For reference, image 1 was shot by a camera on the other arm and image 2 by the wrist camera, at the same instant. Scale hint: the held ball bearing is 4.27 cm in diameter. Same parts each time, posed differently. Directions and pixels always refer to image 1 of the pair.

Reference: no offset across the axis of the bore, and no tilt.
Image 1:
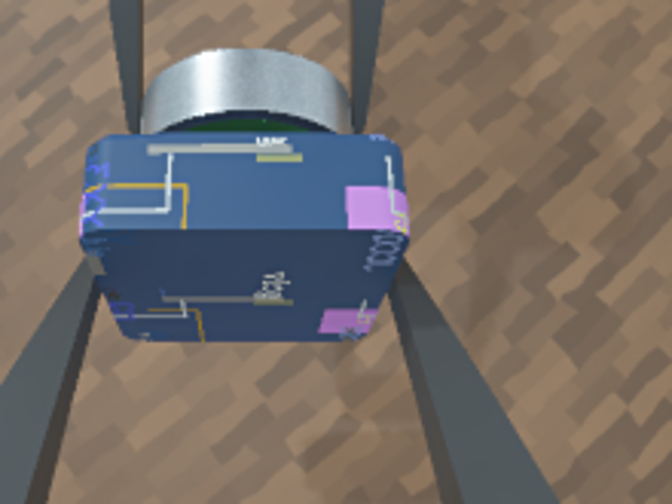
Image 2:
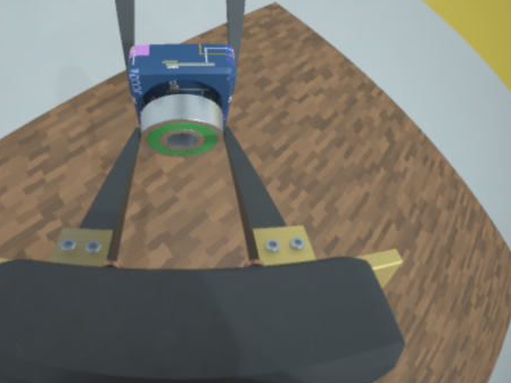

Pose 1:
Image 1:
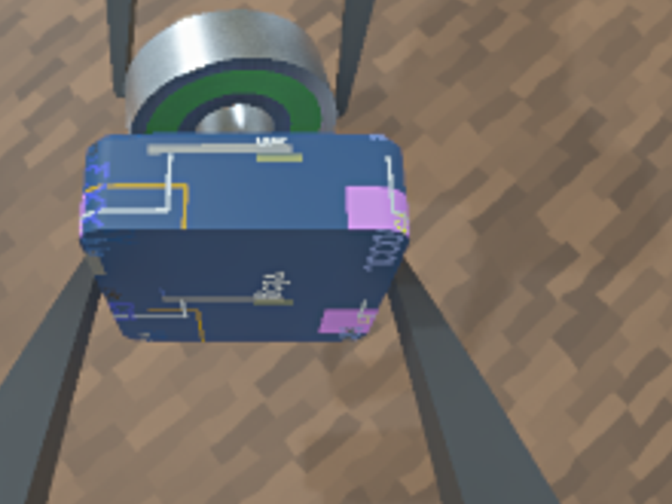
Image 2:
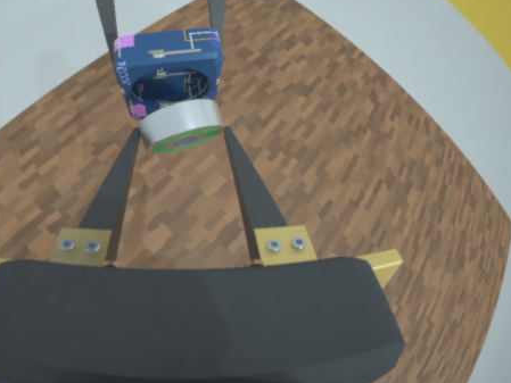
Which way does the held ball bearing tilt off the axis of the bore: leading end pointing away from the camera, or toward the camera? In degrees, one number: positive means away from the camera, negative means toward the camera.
-9
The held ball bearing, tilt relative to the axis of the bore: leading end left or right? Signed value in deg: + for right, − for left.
9
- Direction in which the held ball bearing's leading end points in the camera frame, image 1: [0.16, 0.84, -0.51]

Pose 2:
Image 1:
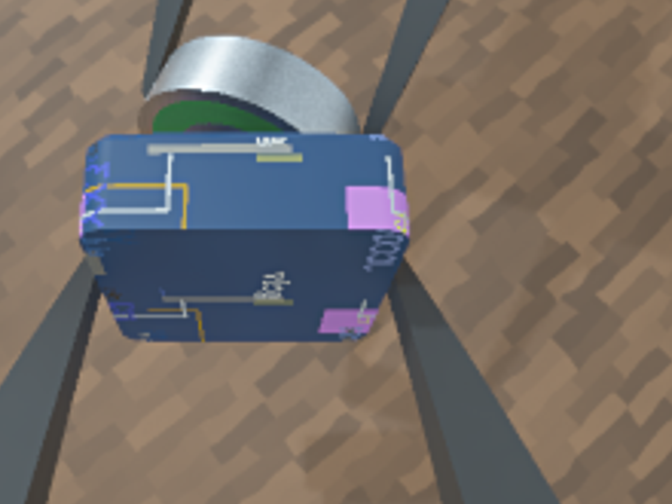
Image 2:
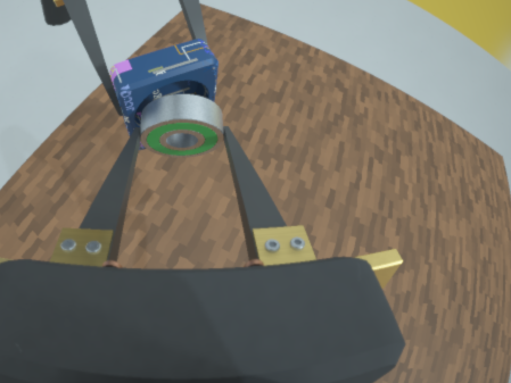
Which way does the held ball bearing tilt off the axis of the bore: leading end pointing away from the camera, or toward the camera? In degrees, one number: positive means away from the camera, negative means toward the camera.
-3
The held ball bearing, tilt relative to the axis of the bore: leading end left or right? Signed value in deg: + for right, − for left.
-22
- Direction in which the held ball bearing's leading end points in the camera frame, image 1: [-0.37, 0.83, -0.41]

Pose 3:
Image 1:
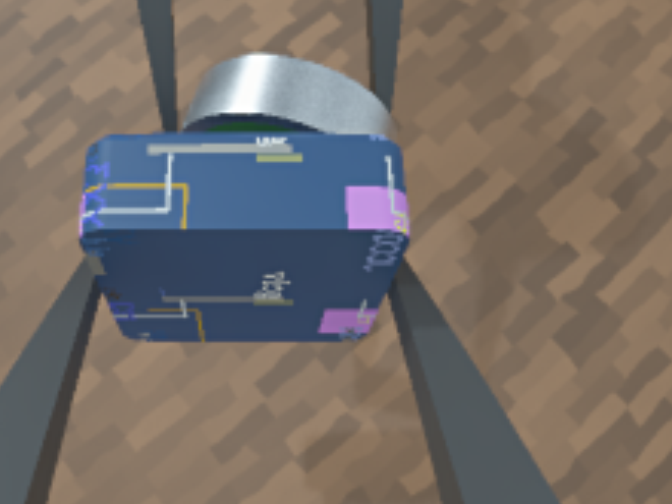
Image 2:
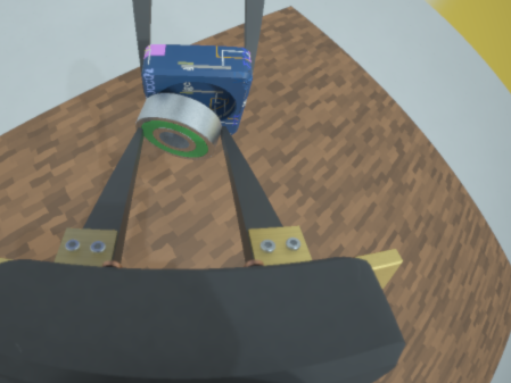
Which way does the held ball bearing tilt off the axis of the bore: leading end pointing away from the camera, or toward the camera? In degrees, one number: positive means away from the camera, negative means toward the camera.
-2
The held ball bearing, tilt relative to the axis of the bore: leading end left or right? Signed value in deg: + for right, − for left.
-16
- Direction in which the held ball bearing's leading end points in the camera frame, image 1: [-0.27, 0.88, -0.39]

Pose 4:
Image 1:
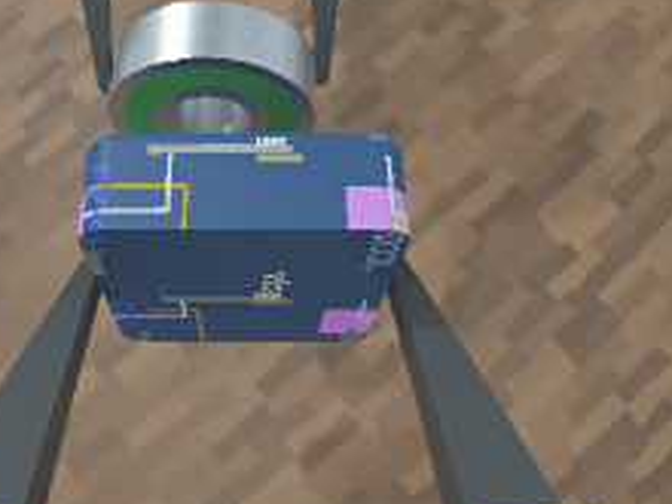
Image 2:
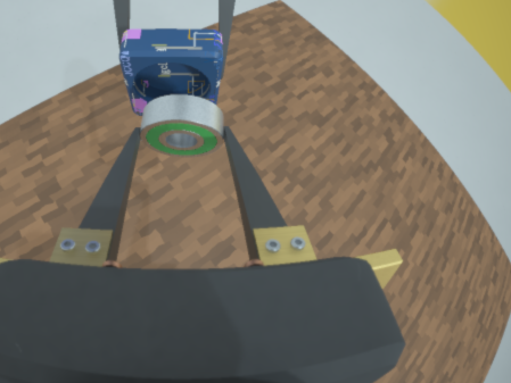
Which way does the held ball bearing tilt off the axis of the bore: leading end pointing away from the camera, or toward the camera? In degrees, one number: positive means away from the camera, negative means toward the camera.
0
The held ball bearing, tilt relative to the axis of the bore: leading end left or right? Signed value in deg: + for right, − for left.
-2
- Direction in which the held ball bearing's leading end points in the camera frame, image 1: [-0.04, 0.92, -0.39]

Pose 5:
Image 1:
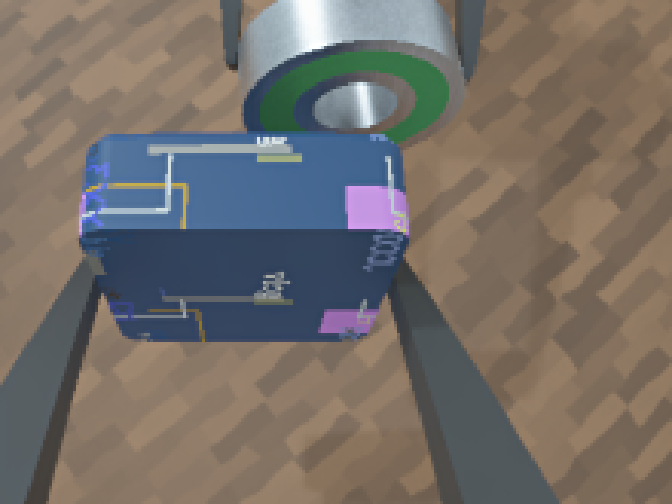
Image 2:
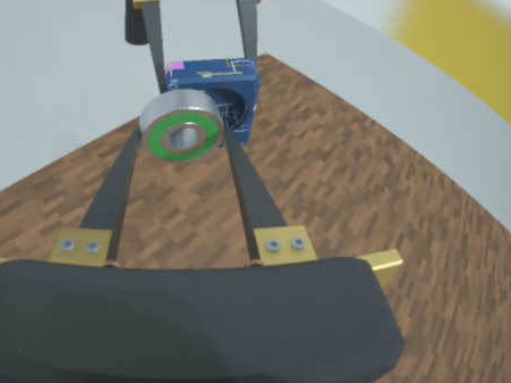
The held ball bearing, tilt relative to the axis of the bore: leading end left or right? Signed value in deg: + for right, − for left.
4
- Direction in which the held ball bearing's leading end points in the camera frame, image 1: [0.07, 0.92, -0.38]
